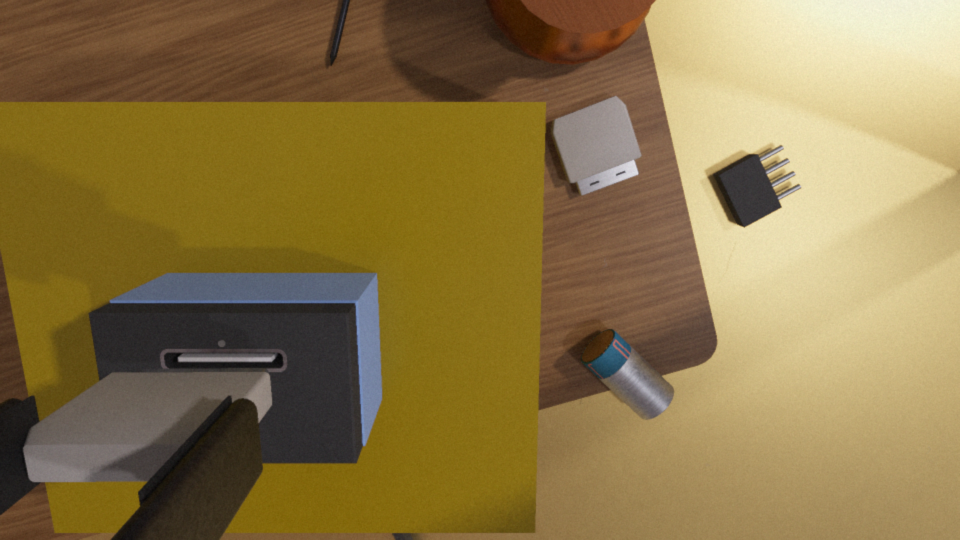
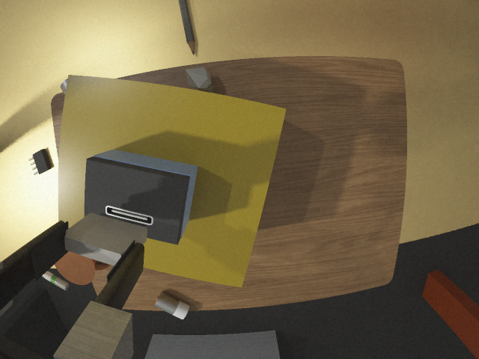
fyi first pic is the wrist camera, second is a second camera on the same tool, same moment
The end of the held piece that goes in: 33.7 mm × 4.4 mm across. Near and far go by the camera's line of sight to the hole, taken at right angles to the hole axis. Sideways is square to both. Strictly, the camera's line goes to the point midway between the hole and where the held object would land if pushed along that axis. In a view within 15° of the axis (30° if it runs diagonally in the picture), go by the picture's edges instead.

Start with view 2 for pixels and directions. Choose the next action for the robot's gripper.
It's lined up and straight, so slide it straight in.
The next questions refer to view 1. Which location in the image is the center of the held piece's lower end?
[206, 375]
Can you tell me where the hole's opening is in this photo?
[223, 360]
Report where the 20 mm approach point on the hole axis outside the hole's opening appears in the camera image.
[191, 390]
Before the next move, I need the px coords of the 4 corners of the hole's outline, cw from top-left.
[163, 352], [282, 352], [283, 368], [165, 368]
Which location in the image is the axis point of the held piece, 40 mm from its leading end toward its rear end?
[121, 454]
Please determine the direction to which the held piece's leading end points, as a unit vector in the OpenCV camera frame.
[-0.01, -0.23, 0.97]
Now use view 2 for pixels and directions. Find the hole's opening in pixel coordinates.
[128, 215]
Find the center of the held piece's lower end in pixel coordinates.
[122, 221]
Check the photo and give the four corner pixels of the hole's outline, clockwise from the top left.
[106, 206], [151, 217], [151, 224], [106, 213]
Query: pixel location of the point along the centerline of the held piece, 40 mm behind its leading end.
[94, 249]
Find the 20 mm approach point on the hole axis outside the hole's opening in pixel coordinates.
[117, 226]
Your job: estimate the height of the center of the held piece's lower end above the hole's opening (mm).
10.9 mm
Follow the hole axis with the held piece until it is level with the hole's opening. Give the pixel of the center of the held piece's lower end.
[128, 215]
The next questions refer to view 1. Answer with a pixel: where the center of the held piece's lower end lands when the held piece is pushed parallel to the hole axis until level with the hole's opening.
[223, 360]
